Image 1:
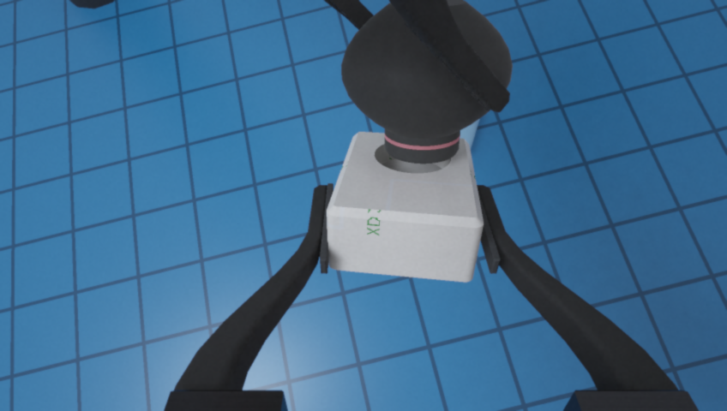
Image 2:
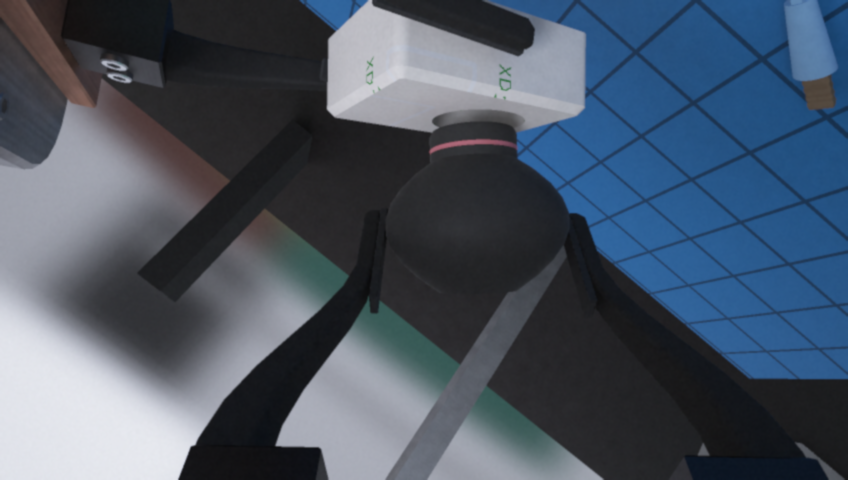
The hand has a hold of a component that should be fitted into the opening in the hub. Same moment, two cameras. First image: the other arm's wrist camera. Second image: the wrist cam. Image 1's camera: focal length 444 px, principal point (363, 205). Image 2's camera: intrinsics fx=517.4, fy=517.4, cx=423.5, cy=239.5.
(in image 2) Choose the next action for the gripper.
Swing the component's rear end 3° left, pivoting on its leading end. Shift the component 1.1 mm right and 1.8 mm closer to the camera. Then guide it straight in.
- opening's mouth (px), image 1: (412, 155)
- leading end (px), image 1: (421, 148)
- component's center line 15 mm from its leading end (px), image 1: (423, 90)
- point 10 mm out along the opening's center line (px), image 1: (415, 118)
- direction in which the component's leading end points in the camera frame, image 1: [0.03, 0.86, 0.51]
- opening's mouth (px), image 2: (477, 121)
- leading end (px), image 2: (472, 132)
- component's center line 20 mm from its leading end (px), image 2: (475, 225)
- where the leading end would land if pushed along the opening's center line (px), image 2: (472, 124)
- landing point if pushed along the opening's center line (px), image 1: (420, 155)
